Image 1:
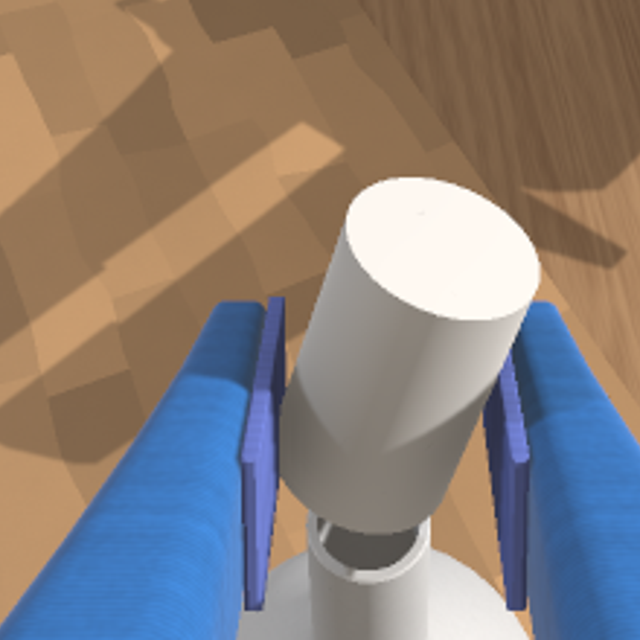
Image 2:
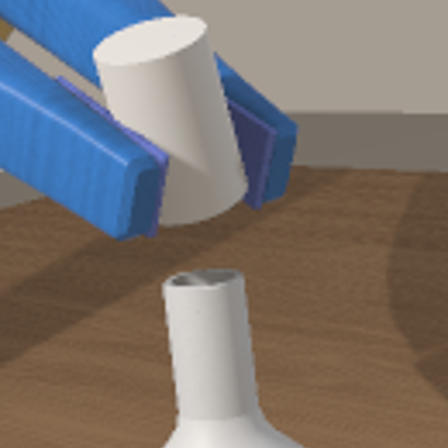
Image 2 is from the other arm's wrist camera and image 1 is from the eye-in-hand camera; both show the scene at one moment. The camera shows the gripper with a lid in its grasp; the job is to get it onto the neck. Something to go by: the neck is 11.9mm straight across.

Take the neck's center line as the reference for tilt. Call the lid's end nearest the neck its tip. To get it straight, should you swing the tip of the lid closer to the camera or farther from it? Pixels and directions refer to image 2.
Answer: closer

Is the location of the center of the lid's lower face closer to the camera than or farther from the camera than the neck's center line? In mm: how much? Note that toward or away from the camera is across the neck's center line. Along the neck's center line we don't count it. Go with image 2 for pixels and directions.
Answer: Farther, 1.0 mm

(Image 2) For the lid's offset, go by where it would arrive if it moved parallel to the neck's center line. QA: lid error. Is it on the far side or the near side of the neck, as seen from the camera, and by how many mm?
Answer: Far side, 1.0 mm
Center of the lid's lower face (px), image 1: [360, 456]
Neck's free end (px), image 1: [368, 521]
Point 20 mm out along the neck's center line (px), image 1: [367, 393]
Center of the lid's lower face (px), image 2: [193, 198]
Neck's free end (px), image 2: [202, 278]
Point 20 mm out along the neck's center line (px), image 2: [186, 144]
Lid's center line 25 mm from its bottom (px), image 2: [150, 43]
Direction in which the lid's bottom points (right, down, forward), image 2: [0.26, 0.89, 0.38]
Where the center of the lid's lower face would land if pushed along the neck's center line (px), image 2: [203, 276]
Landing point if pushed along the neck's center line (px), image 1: [361, 529]
